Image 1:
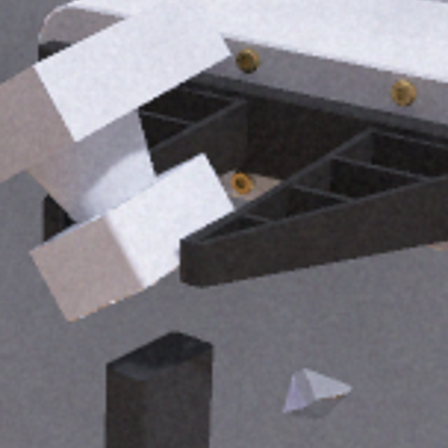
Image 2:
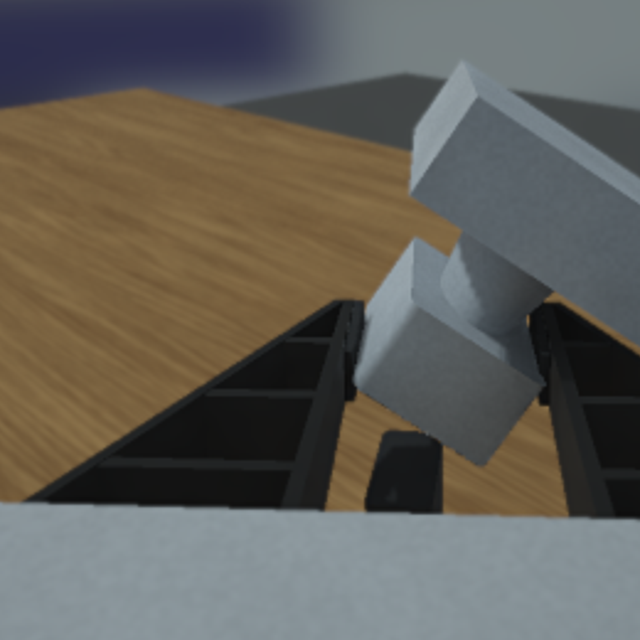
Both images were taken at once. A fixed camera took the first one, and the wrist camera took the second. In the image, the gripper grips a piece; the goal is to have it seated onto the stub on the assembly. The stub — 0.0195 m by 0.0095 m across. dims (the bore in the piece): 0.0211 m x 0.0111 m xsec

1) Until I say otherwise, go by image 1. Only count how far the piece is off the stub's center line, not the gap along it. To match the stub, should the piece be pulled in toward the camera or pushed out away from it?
Pulled in
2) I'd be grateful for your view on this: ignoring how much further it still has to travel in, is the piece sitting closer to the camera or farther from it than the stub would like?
farther
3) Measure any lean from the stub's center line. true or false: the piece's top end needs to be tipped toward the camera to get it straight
true
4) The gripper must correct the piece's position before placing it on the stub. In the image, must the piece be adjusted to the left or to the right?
To the right
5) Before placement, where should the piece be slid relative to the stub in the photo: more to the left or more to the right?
It should be slid more to the right.
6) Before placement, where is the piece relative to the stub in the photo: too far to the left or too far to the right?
It's too far to the left.
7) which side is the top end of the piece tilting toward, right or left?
left
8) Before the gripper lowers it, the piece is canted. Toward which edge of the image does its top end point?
Left
